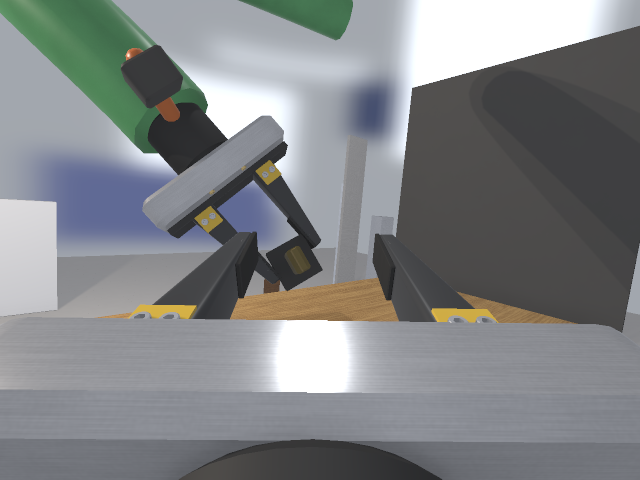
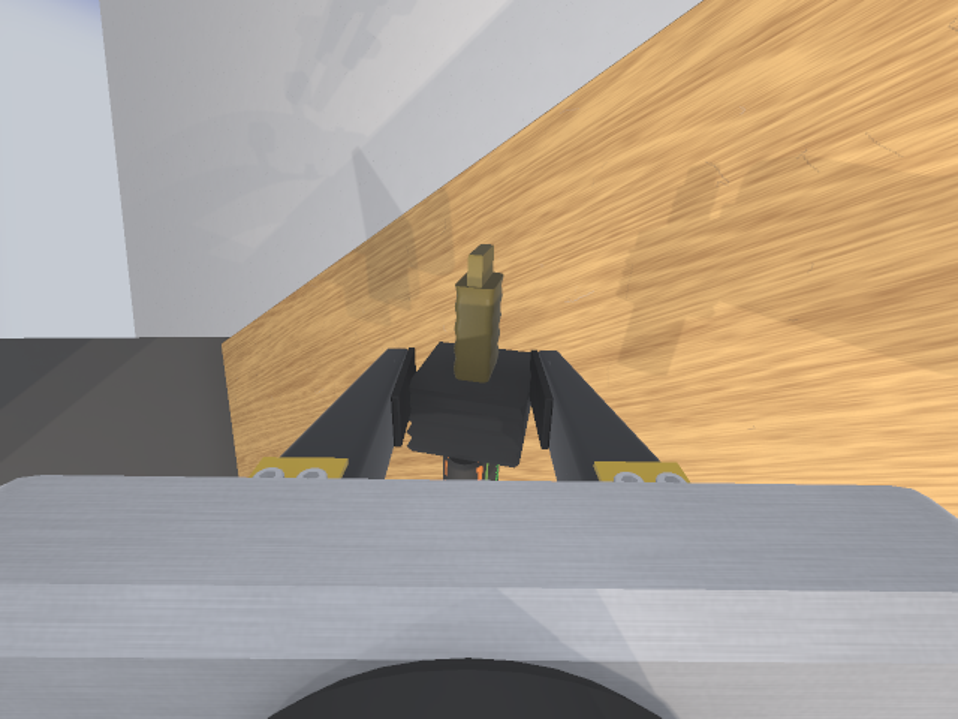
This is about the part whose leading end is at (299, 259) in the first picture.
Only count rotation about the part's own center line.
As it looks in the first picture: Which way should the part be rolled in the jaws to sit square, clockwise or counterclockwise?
Counterclockwise

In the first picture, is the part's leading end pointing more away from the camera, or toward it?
Toward

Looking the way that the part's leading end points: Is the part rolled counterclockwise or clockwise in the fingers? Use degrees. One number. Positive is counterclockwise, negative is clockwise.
12.0
